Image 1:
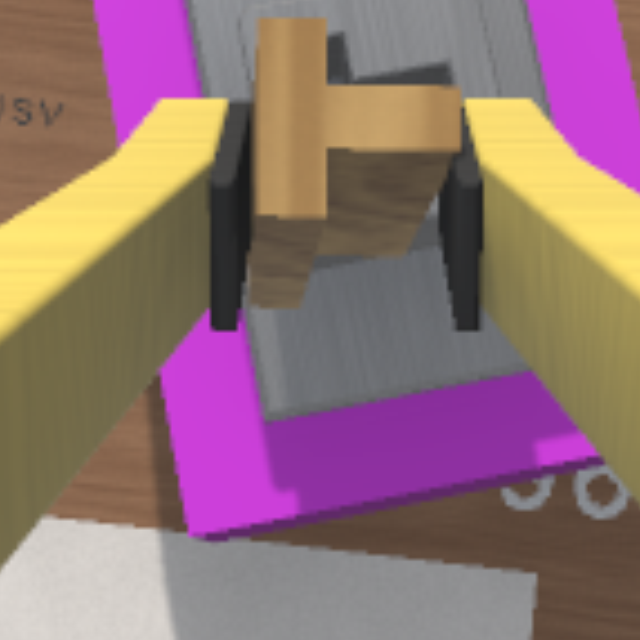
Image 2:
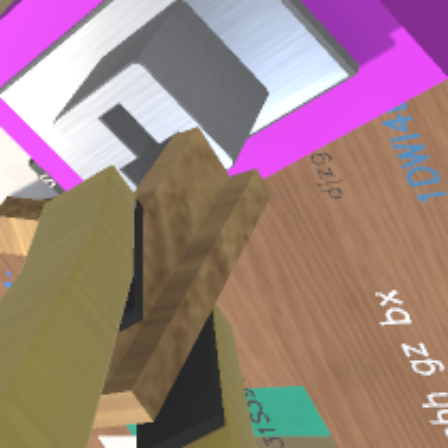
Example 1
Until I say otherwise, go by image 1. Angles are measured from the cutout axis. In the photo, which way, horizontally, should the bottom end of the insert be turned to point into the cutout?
Right
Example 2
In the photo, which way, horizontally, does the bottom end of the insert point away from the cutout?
Left
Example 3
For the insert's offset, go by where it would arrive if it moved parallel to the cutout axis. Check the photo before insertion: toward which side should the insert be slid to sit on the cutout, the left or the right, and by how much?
The right, 5.6 mm
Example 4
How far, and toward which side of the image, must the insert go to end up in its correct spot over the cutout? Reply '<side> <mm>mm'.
right 5.6mm
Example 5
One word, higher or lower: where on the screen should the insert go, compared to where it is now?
higher
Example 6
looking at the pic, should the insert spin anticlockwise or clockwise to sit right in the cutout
anticlockwise
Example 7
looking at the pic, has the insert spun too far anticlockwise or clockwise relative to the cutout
clockwise
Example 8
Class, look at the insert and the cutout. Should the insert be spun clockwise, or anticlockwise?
anticlockwise
